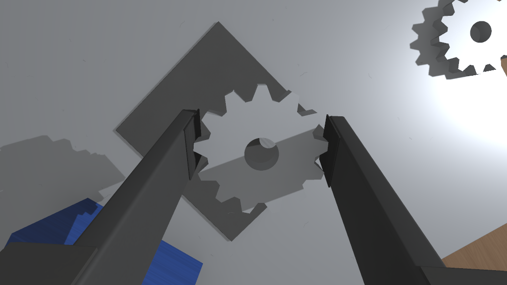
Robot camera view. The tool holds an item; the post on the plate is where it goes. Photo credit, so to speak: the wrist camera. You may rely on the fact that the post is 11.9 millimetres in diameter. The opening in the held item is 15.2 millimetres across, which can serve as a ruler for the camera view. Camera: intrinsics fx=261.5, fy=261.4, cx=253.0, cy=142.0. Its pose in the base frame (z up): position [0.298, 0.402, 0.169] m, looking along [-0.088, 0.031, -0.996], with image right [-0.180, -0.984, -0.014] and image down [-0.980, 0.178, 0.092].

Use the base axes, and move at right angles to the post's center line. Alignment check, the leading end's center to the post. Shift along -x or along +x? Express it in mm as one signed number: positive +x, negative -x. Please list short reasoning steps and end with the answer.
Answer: Move right ≈ 5.8 mm, along [-0.18, -0.98, 0.00]
Move toward the bottom of the picture ≈ -0.5 mm, along [-0.98, 0.18, 0.00]
x: 5.8 × -0.18 + -0.5 × -0.98 = -0.6 mm
Final answer: -0.6
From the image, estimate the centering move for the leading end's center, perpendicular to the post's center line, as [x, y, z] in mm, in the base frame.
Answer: [-0.6, -5.8, 0.0]
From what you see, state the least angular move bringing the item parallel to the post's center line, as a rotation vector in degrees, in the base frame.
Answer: [0, 11, 0]
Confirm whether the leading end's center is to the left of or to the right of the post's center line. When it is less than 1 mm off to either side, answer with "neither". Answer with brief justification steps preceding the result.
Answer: Leading end at (260, 147), post at (268, 139)
Gap along the axis ≈ 46.0 mm
Pushed straight on, it lands at (259, 139)
Its miss has a component of 8.9 px left
Scale that way ≈ 1.54 px/mm
Offset = 8.9 / 1.54 = 5.8 mm
Final answer: left
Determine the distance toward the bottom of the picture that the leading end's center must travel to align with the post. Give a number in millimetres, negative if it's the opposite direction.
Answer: -0.5
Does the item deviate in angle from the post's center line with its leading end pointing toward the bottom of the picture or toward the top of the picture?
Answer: up
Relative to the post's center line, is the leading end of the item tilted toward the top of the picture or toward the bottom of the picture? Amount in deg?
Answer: 11 degrees up
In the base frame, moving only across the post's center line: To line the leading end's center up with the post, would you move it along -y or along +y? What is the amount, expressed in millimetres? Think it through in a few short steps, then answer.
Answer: Move right ≈ 5.8 mm, along [-0.18, -0.98, 0.00]
Move toward the bottom of the picture ≈ -0.5 mm, along [-0.98, 0.18, 0.00]
y: 5.8 × -0.98 + -0.5 × 0.18 = -5.8 mm
Final answer: 5.8 mm -y
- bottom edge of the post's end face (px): (268, 148)
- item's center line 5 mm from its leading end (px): (261, 151)
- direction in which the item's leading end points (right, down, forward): [-0.02, -0.28, 0.96]
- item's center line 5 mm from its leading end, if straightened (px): (260, 149)
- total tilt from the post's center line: 11 degrees
